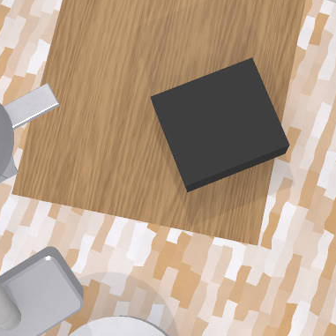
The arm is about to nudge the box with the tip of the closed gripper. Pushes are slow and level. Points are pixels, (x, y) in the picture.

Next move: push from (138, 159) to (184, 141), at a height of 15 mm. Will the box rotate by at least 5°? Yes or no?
No
